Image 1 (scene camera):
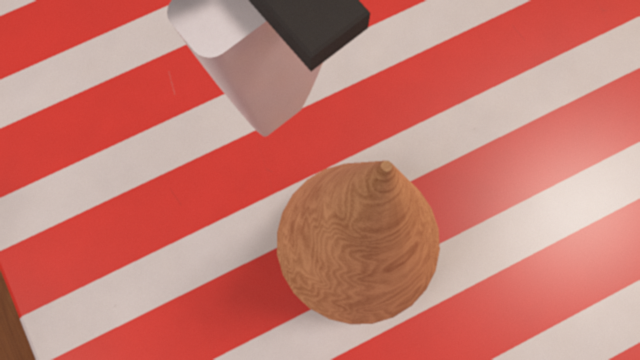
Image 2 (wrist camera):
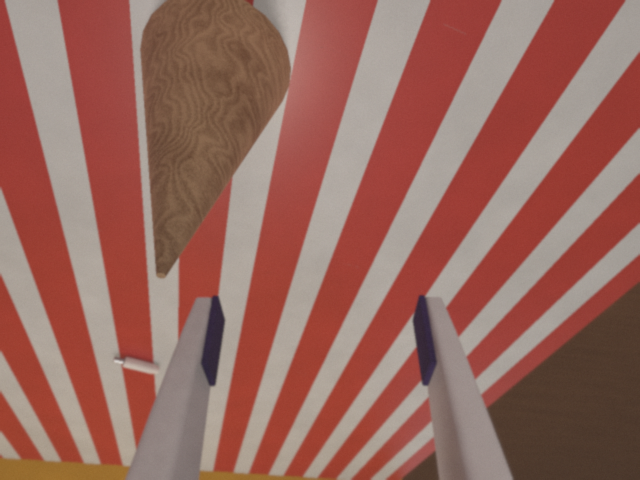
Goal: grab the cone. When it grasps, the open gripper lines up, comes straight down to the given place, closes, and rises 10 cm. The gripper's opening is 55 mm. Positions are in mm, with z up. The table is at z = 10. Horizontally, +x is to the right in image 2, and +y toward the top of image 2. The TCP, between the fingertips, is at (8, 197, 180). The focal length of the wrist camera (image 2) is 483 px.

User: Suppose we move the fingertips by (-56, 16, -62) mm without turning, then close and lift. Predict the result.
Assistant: The fingers miss it, and close on air.

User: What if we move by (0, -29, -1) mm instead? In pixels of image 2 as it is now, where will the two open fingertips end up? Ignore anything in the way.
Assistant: (236, 352) and (401, 351)

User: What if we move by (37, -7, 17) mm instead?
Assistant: (354, 372) and (555, 372)

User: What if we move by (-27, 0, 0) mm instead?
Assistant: (126, 307) and (319, 307)

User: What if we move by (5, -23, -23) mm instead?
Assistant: (254, 289) and (410, 289)

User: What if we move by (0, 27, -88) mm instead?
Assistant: (243, 61) and (394, 61)

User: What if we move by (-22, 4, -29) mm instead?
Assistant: (164, 223) and (337, 223)
